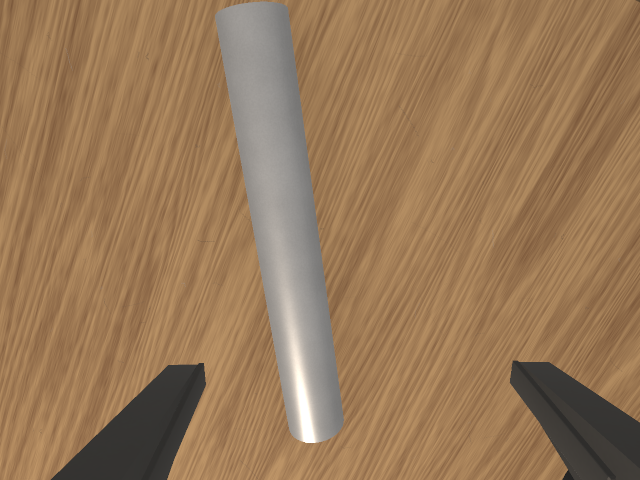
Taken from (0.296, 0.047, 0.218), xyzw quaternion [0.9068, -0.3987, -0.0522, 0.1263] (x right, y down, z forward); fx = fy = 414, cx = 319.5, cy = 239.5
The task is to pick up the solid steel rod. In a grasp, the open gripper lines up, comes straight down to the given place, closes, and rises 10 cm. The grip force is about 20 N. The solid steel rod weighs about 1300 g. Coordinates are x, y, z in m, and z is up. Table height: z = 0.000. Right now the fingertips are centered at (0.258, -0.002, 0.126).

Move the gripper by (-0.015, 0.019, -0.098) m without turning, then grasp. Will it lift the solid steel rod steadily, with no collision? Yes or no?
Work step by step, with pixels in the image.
Open fingertips: (207, 251) and (368, 250)
Their height above the table: 0.027 m
Way in: clear.
The fingers overlap it by 0.005 m from their tips.
They meet a corner or a slope.
That's too steep for friction to hold.
Answer: No
